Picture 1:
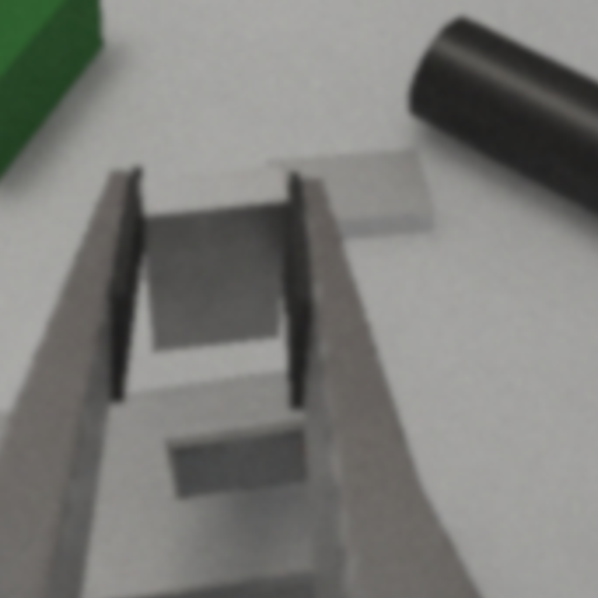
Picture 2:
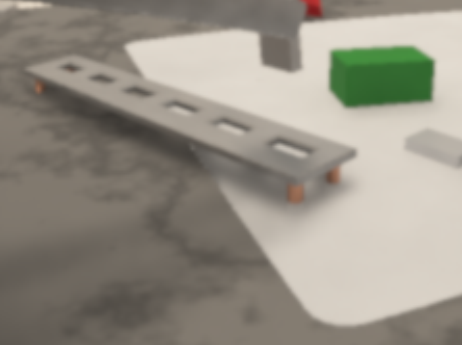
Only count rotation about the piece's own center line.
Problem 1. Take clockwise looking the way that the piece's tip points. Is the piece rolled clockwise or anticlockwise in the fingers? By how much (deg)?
anticlockwise, 9.8°
